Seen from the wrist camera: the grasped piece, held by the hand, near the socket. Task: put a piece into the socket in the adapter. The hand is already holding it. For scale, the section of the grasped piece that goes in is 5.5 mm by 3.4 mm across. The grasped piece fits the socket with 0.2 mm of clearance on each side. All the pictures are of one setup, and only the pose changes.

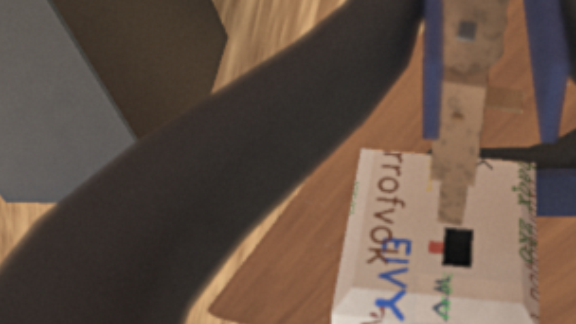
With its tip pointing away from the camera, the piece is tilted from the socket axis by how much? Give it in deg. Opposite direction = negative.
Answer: 0
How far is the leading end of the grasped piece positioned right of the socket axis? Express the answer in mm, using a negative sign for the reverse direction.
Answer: -1
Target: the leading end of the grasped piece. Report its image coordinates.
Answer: (451, 211)
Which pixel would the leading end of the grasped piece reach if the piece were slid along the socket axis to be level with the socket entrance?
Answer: (449, 243)
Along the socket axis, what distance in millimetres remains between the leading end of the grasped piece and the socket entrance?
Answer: 7 mm

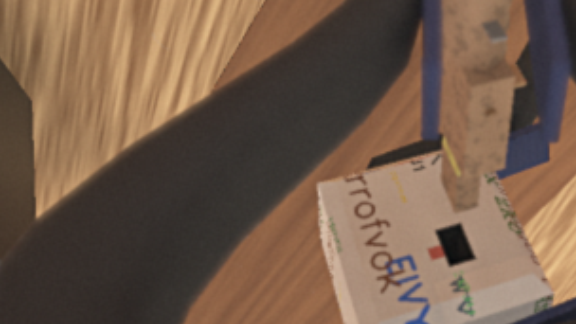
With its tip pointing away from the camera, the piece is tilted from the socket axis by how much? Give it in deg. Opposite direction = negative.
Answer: 0
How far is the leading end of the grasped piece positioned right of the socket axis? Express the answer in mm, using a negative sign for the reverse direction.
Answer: 0
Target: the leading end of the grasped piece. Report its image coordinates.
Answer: (458, 198)
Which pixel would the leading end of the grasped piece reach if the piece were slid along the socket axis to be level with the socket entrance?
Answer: (455, 244)
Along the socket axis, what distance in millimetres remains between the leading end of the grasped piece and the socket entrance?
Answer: 11 mm

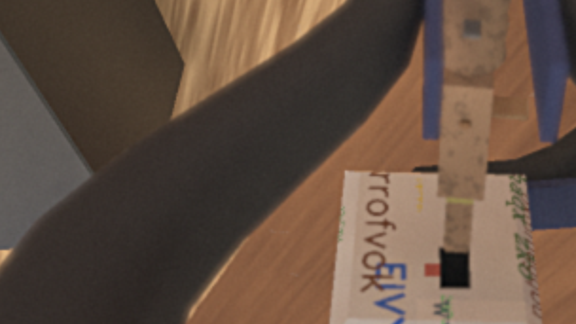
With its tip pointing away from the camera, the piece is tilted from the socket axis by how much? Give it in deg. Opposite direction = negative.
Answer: -5
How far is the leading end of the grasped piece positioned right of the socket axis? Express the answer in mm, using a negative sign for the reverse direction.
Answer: 0
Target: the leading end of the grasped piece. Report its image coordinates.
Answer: (456, 238)
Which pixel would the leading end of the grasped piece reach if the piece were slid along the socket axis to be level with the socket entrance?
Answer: (454, 267)
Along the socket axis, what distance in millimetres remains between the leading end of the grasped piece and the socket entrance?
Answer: 6 mm

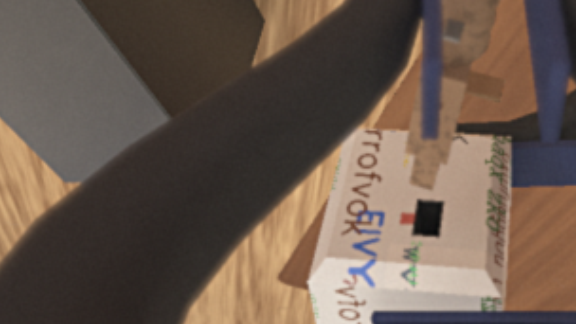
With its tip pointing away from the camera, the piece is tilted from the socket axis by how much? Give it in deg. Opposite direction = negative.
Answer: 6
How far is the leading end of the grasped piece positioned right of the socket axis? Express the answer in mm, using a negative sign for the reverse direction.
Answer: 0
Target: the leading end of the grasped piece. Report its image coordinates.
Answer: (424, 174)
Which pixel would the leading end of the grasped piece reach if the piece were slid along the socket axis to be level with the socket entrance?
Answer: (428, 218)
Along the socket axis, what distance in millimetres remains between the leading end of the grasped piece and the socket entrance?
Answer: 10 mm

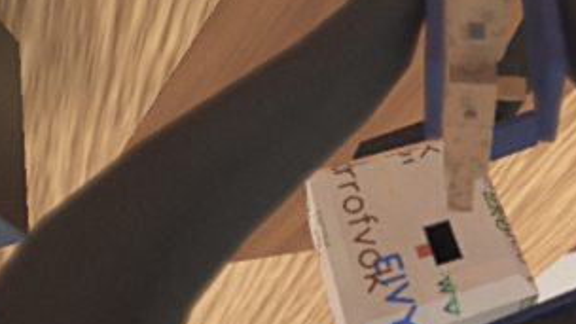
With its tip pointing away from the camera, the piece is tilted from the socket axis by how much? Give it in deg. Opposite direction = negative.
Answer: -6
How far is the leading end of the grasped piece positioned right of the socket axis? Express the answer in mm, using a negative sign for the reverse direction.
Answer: 1
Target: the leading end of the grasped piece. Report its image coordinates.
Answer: (458, 198)
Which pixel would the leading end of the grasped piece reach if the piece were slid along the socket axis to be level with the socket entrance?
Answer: (452, 239)
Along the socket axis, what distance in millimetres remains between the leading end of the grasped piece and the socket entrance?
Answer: 11 mm
